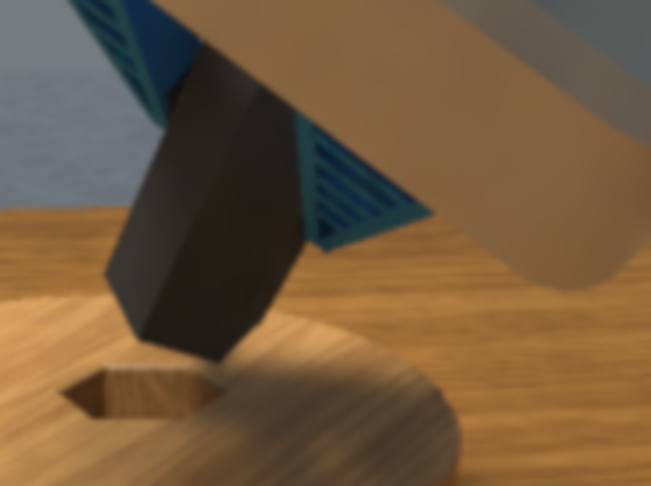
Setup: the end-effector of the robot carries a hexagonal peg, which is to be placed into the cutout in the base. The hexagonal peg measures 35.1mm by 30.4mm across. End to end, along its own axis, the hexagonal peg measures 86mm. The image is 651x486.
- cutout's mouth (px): (141, 390)
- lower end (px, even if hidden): (182, 301)
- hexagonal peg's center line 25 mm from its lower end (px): (222, 221)
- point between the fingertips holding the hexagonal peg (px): (251, 170)
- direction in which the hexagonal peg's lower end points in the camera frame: [-0.37, 0.58, 0.73]
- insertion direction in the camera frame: [-0.04, 0.92, 0.38]
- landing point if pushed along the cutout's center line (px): (181, 398)
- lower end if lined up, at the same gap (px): (141, 294)
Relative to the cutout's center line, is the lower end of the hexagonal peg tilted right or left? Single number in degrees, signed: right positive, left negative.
-18
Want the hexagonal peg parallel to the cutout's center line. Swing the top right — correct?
no
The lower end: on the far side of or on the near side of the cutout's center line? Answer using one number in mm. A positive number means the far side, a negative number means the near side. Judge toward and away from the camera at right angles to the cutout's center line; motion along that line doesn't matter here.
-4
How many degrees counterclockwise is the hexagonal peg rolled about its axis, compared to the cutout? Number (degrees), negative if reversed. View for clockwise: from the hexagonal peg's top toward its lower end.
1
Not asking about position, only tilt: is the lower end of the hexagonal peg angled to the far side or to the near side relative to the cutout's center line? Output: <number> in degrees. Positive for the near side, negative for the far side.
-30
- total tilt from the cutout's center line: 34°
